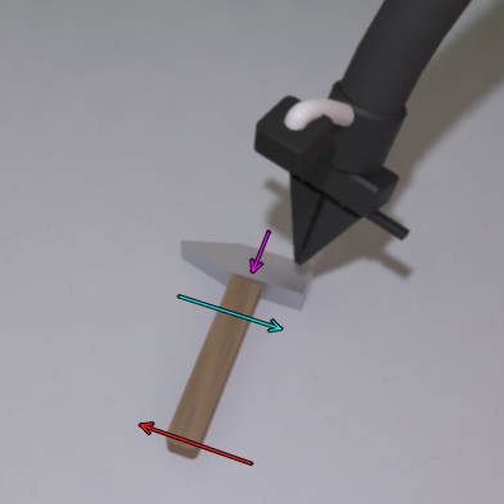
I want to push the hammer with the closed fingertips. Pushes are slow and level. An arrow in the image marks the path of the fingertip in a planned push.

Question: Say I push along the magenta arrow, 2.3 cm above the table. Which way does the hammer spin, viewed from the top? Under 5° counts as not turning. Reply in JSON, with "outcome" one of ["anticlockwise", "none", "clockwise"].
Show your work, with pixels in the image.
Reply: The push goes from (268, 231) to (252, 271).
In the image, it goes mostly down.
The center of mass is at (252, 280). Projected to the push's height, it's at (253, 274).
The push's line passes through the center of mass.
Pushing down, through the center of mass, slides it with almost no turn.
Answer: {"outcome": "none"}
